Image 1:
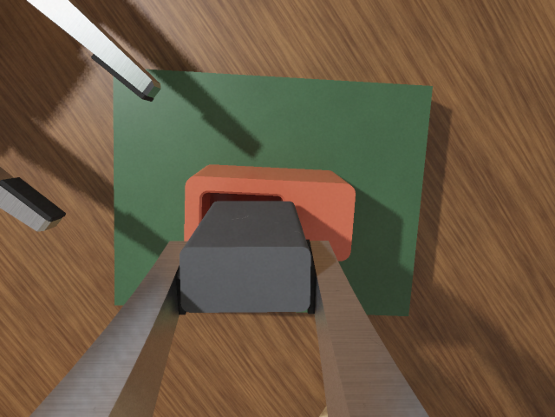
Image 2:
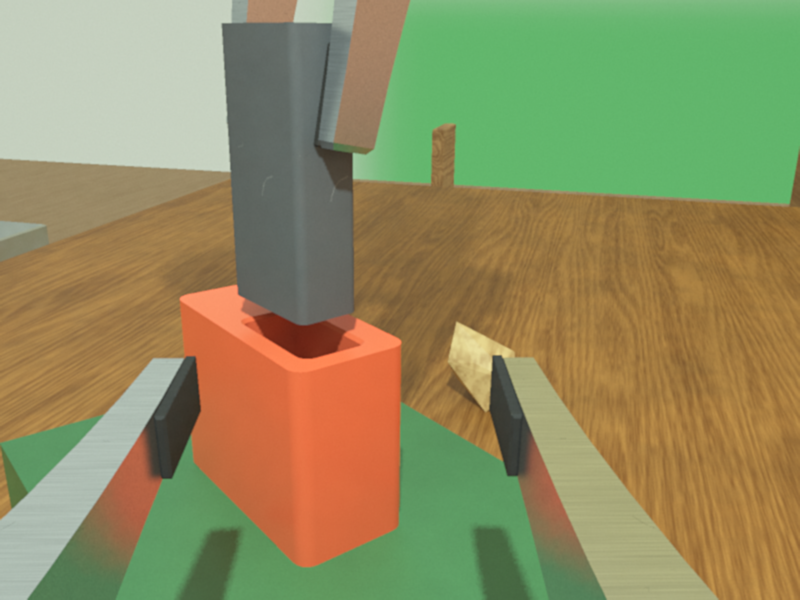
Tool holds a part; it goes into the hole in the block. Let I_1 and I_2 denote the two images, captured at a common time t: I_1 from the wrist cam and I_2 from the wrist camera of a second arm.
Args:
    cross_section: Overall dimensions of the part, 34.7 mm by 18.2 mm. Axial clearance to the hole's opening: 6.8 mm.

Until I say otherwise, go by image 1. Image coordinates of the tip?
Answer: [253, 222]
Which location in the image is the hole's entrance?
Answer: [242, 215]
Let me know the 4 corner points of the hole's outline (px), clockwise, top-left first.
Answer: [201, 192], [283, 196], [281, 238], [200, 234]
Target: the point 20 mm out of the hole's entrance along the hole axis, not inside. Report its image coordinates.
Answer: [239, 225]
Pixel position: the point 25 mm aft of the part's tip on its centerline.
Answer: [251, 236]
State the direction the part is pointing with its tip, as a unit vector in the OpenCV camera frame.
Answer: [-0.03, -0.17, 0.98]
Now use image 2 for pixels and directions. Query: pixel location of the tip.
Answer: [294, 302]
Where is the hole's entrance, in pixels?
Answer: [300, 331]
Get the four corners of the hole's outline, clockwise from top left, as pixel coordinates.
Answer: [241, 320], [297, 307], [364, 343], [304, 359]
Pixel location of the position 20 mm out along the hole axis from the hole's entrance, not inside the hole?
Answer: [298, 261]
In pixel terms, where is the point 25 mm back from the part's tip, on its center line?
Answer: [291, 214]
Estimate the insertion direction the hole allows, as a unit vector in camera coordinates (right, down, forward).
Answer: [-0.01, 0.95, 0.32]
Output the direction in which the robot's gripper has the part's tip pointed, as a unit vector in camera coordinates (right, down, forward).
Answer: [-0.01, 0.95, 0.32]
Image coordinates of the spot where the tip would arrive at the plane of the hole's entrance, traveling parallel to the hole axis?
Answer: [295, 324]
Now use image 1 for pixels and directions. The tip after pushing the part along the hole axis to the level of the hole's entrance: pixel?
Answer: [254, 219]
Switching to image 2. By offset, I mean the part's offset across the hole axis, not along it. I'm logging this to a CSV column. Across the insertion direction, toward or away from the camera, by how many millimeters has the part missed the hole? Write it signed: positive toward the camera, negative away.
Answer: -5
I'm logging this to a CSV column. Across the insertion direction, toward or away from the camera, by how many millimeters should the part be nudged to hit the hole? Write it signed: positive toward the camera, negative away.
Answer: 5
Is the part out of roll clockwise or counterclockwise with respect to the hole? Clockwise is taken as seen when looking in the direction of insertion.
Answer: Counterclockwise
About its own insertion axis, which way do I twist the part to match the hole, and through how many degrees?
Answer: Clockwise, through 2.9 degrees.
